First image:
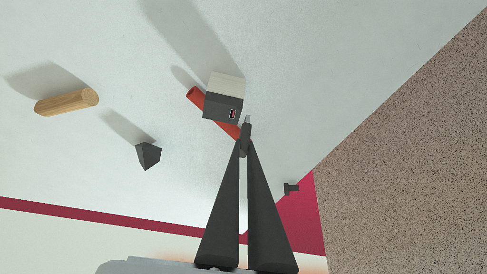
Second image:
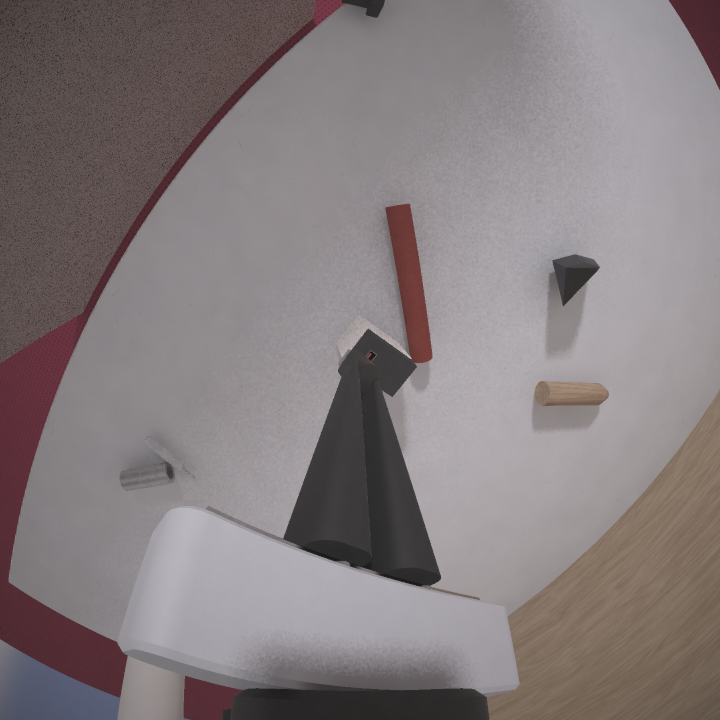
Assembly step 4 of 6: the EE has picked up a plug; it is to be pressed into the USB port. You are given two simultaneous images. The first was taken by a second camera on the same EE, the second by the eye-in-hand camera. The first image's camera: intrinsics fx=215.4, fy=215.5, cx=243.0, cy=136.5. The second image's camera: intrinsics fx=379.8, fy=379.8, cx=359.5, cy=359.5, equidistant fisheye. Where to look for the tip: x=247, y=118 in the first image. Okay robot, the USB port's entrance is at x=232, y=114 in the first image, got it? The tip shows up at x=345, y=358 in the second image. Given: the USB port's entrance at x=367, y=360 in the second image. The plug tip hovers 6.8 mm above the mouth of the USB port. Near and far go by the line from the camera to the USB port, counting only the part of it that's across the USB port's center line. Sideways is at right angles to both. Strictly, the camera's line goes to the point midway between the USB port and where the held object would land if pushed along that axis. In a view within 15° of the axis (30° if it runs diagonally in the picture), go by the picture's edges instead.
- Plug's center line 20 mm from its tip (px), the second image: x=353, y=367
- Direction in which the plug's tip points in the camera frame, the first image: [0.12, -0.84, 0.53]
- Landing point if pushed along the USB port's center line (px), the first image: x=247, y=113
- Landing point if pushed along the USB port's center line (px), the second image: x=344, y=354
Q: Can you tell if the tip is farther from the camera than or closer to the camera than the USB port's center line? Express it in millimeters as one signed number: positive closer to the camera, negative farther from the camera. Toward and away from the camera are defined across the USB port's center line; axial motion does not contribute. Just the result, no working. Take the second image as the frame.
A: 11
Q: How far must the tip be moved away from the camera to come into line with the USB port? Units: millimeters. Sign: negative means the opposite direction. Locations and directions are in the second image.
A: 11
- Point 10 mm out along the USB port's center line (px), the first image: x=231, y=120
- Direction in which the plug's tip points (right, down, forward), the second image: [-0.28, -0.26, 0.93]
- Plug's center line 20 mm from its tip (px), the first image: x=245, y=133
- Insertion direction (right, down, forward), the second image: [-0.18, -0.36, 0.92]
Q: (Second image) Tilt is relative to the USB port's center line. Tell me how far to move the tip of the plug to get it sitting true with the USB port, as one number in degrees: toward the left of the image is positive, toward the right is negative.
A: -8°
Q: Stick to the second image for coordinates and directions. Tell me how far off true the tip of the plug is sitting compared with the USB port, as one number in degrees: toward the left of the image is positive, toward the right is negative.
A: 8°
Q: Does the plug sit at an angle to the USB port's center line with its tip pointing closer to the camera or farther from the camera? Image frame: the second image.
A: Farther
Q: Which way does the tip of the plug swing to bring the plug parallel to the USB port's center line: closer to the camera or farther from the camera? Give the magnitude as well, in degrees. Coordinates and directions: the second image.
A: 3° closer
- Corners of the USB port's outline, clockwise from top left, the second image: x=370, y=350, x=376, y=354, x=365, y=369, x=359, y=365
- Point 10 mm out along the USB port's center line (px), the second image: x=370, y=365
